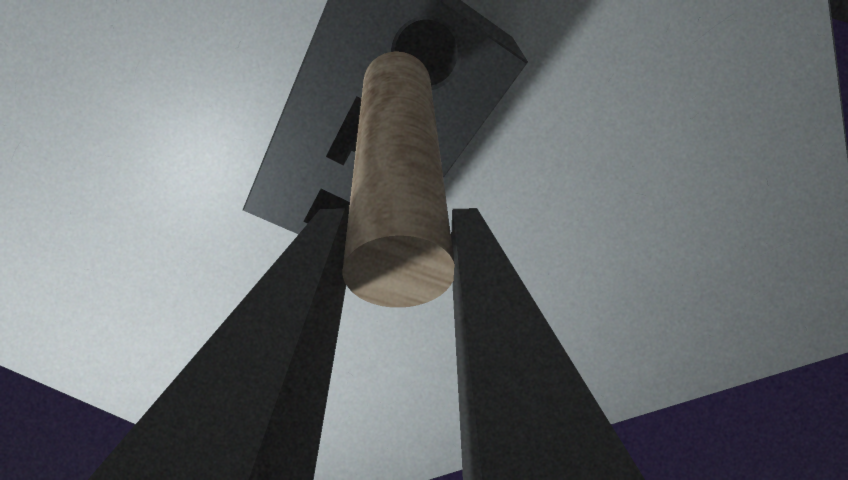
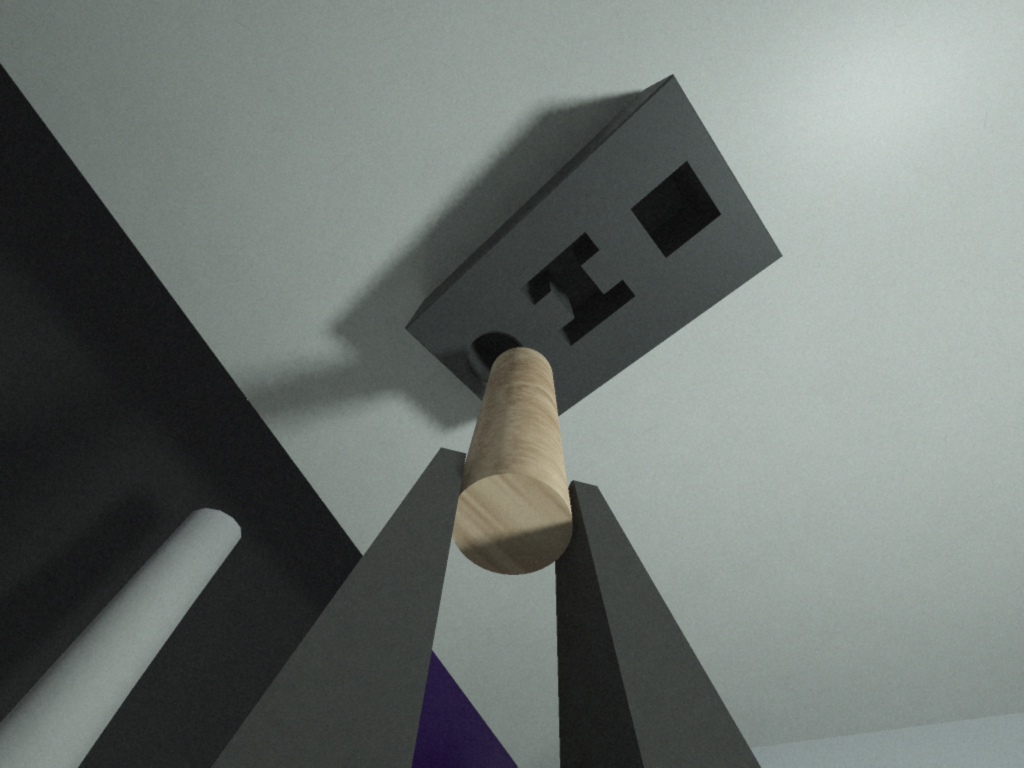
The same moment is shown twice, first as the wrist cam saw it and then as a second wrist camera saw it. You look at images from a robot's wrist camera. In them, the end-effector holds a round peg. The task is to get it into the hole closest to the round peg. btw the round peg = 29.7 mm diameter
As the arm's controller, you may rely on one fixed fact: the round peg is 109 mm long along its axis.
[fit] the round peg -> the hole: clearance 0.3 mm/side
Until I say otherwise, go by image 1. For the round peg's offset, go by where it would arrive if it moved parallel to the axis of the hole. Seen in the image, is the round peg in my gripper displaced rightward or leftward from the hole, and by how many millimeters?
Leftward, 12.0 mm

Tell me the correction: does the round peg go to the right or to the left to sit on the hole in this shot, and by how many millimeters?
To the right, 12.0 millimeters

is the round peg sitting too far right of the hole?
no

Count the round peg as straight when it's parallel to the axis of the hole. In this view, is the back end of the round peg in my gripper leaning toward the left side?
No

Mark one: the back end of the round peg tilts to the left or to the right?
right

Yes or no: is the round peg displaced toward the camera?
No

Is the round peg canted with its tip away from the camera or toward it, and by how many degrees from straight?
Tip toward the camera, 7°
